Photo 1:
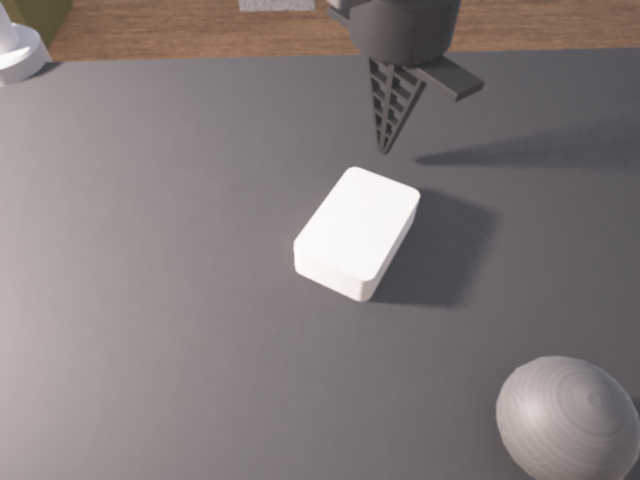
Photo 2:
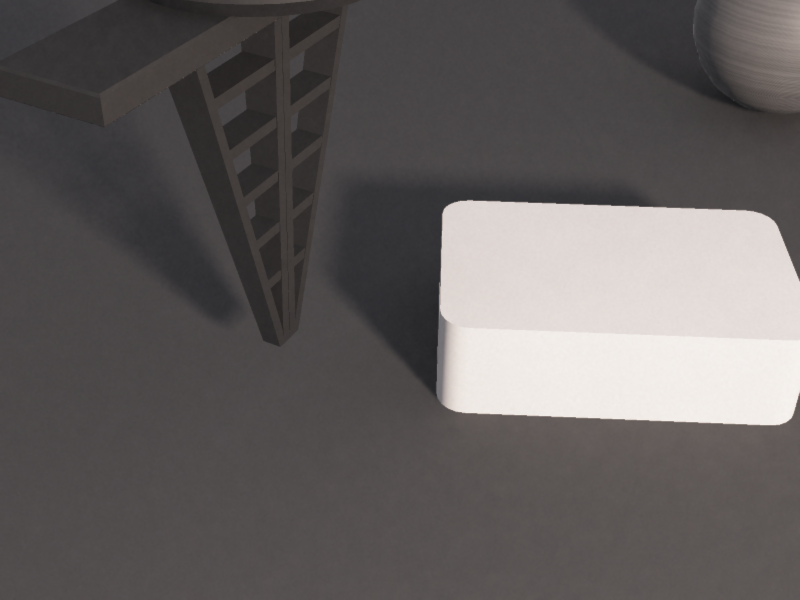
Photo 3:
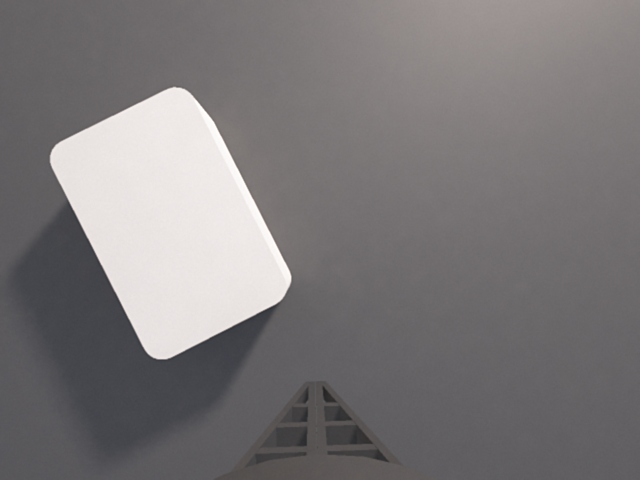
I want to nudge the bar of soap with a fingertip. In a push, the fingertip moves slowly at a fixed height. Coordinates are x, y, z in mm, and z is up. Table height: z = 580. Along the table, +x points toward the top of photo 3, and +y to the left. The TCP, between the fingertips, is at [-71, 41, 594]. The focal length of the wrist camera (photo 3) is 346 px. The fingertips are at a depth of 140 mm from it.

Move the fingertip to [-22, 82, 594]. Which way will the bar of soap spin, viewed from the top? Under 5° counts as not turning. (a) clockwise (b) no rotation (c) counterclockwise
b

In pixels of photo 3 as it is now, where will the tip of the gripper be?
[213, 266]
